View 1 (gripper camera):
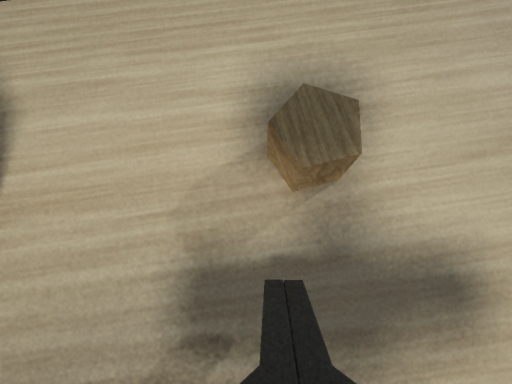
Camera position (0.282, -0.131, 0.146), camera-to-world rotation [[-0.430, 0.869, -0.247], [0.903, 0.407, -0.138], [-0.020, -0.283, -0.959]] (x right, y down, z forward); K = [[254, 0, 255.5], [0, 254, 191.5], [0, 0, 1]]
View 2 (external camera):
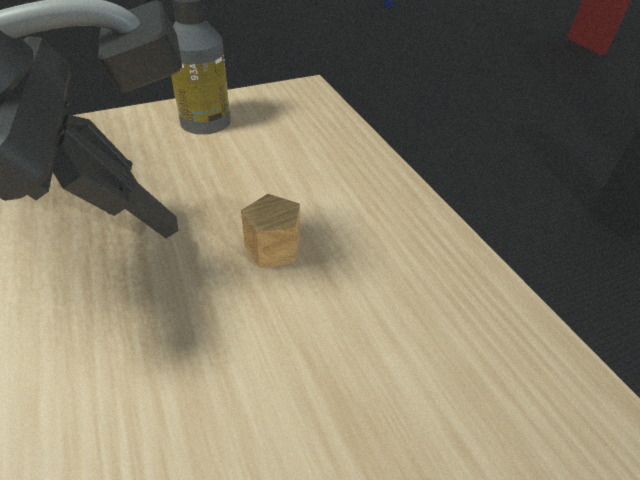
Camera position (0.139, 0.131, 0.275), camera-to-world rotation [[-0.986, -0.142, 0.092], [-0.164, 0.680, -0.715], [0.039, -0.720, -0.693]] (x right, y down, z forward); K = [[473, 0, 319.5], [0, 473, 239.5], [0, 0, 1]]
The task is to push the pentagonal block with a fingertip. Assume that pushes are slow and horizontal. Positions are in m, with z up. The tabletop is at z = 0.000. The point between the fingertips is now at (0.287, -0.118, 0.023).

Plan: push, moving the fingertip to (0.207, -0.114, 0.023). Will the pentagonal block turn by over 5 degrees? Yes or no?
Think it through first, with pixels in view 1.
The push goes from (283, 291) to (350, 147).
In view 1, it goes mostly up.
The center of mass is at (311, 142). Projected to the push's height, it's at (312, 138).
The push's line passes right of the center of mass.
Pushing up, right of the center of mass, turns it counterclockwise.
Answer: Yes

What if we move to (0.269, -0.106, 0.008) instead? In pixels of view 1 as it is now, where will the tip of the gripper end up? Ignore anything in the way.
(316, 265)

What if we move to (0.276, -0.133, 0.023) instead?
(262, 253)

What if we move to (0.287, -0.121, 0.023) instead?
(276, 288)

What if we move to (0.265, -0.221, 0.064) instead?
(62, 118)
